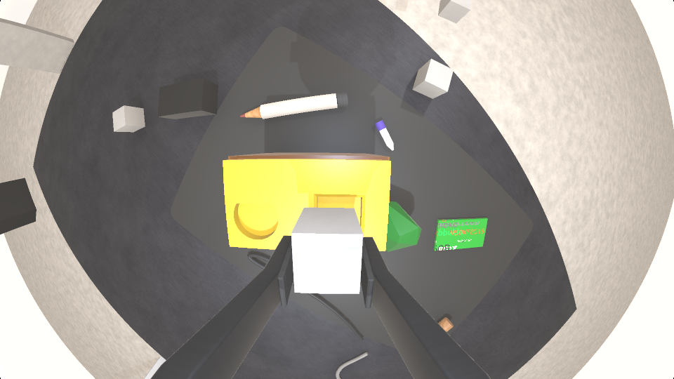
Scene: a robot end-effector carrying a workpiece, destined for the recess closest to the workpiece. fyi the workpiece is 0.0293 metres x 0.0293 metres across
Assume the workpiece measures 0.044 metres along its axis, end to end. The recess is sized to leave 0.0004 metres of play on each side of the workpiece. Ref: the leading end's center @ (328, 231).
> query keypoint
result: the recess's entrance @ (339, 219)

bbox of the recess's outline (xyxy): [316, 197, 362, 240]
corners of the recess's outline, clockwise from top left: (316, 197), (362, 197), (360, 240), (317, 239)
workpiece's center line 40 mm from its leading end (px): (327, 261)
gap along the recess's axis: 19.1 mm
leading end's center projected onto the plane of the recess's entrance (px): (329, 221)
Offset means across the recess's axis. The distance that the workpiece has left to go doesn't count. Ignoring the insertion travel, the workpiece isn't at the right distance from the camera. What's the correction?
Bring it closer to the camera.
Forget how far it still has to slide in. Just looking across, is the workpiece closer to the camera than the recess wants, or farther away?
farther away
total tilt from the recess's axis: 0°
